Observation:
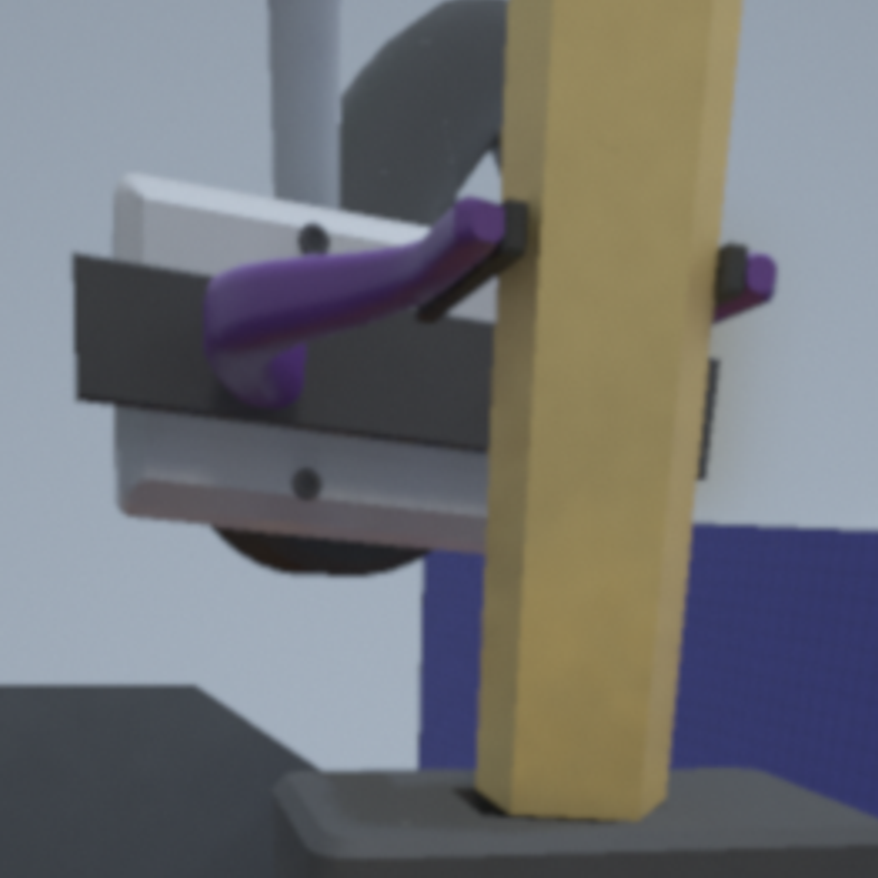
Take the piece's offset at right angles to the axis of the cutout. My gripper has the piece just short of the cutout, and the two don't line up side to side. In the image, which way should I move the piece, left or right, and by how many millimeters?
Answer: Left, 2.9 mm
